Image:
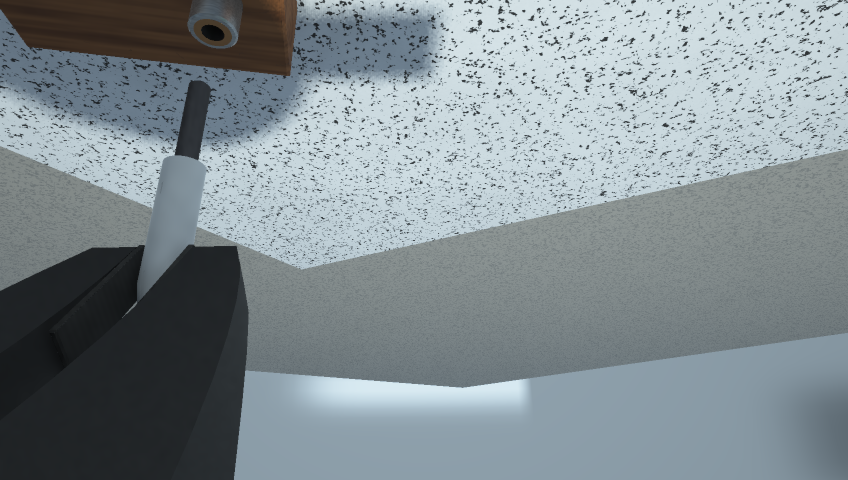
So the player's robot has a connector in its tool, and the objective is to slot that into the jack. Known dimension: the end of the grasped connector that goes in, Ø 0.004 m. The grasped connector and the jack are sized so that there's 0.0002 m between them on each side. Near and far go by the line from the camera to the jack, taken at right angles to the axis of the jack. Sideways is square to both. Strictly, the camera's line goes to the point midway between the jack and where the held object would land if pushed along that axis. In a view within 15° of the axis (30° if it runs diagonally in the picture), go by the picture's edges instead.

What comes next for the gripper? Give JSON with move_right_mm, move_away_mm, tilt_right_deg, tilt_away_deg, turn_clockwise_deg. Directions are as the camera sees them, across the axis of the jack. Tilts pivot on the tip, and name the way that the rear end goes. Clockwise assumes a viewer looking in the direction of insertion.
{"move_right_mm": 0.5, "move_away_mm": 0.5, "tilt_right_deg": 0, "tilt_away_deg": 0, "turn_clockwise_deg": 0}

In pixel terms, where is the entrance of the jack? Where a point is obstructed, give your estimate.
(212, 32)

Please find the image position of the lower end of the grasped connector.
(200, 85)

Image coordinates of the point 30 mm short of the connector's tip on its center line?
(173, 227)

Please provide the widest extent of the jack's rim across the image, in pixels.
25 px

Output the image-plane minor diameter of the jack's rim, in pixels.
15 px

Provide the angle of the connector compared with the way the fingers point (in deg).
41°

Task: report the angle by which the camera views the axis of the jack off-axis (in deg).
49°

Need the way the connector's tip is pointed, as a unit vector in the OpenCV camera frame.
[-0.01, -0.93, 0.38]

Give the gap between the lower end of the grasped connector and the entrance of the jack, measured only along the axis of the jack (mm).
13.7 mm

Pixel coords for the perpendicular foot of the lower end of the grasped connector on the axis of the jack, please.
(202, 87)

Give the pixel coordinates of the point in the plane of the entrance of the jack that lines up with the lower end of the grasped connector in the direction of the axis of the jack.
(210, 30)

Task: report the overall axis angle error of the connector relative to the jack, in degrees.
0°
